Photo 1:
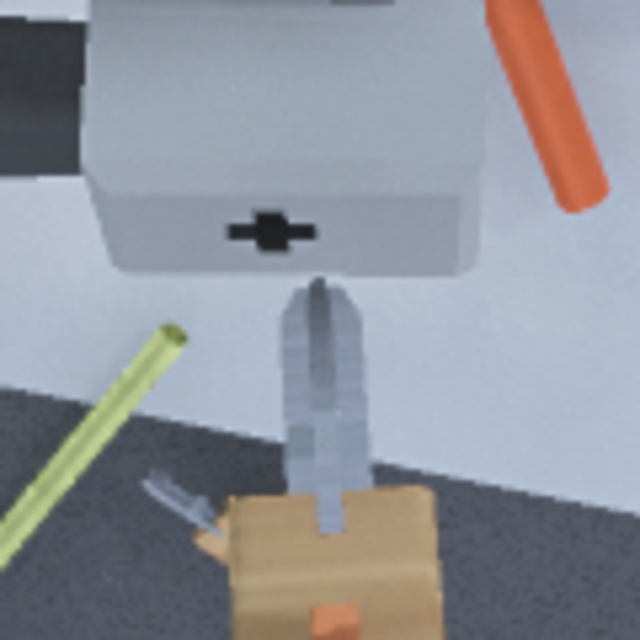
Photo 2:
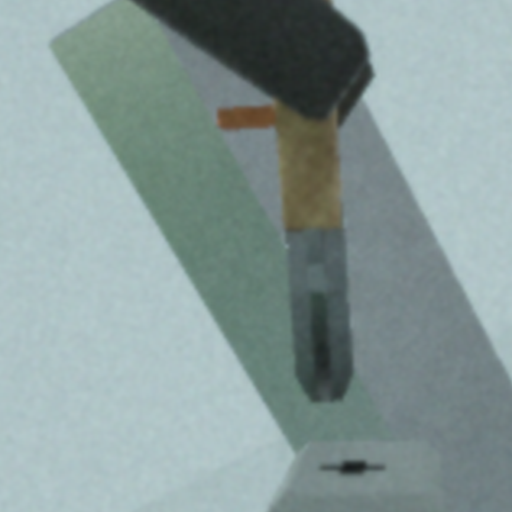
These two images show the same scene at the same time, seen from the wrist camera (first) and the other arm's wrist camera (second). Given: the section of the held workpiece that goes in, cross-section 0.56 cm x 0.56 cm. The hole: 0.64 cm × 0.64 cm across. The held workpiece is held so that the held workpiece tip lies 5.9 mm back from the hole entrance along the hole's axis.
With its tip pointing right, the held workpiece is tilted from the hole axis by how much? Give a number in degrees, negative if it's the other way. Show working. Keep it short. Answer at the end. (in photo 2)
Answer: Tip at (327, 401)
20 mm back along its center line: (312, 192)
If it were straight, that would be at (323, 191)
The difference has a component of 10.6 px left
At about 10.62 px/mm, that's 10.6 / 10.62 = 1.0 mm
Its rear end leans asin(1.0 / 20) = 3° that way, so its tip points right
Answer: 3
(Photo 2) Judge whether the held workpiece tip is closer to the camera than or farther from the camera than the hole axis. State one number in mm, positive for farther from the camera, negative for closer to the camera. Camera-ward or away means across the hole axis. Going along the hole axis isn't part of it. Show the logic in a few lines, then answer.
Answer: Photo 2: tip at (327, 401), hole at (352, 467)
Photo 1: tip at (318, 289), hole at (271, 231)
Let g be the gap along the axis, d the offset away from photo 2's camera, and s the offset to the right in photo 2
s ≈ -2.4 mm
In photo 2 it looks 6.5 mm out along the axis: 0.98 g + 0.21 d = 6.5
In photo 1 it looks 3.4 mm across the axis (right is positive): 0.99 d + 0.14 s = 3.4
Solving: g = 5.8 mm, d = 3.8 mm
Answer: 3.8
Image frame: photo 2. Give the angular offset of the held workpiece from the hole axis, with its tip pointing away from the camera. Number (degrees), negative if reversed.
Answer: -4
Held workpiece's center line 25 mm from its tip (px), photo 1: (338, 628)
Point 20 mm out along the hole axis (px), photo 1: (264, 493)
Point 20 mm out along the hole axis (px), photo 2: (349, 256)
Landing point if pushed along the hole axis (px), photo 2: (328, 460)
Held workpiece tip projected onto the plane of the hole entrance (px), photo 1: (320, 213)
